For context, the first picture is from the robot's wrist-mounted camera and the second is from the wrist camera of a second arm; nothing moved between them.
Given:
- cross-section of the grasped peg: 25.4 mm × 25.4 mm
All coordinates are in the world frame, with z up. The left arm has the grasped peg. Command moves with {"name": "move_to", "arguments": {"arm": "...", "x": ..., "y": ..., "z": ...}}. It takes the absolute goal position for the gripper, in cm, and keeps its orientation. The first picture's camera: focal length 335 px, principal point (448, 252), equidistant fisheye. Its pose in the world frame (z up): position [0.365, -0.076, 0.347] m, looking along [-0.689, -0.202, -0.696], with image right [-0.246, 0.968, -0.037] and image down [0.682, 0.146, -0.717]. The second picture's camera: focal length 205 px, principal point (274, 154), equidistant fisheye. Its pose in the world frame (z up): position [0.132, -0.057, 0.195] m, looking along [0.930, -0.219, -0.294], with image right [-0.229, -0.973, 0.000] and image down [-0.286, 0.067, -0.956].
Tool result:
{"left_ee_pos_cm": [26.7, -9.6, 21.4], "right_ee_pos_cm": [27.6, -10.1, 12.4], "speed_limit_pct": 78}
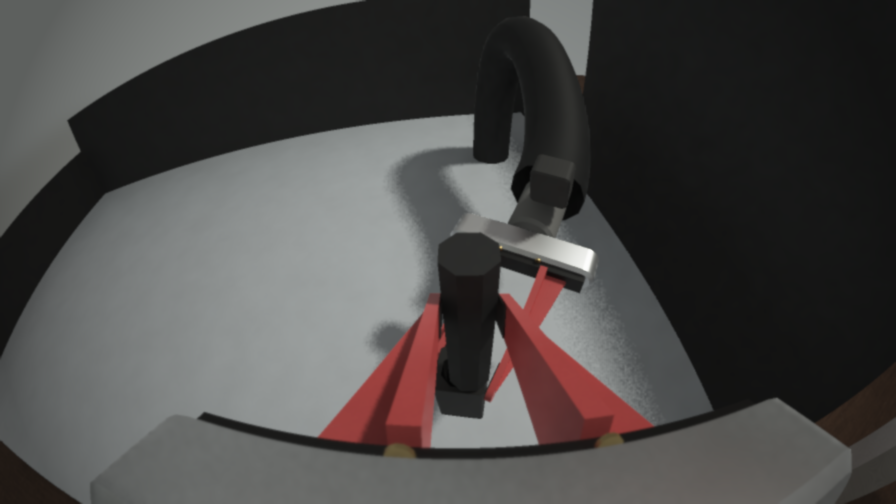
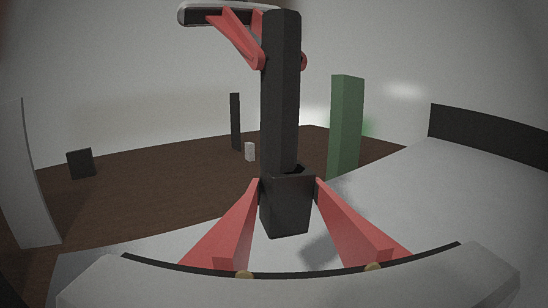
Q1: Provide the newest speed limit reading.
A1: 78%
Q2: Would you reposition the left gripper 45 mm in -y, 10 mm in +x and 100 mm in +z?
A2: {"name": "move_to", "arguments": {"arm": "left", "x": 27.7, "y": -14.1, "z": 31.4}}
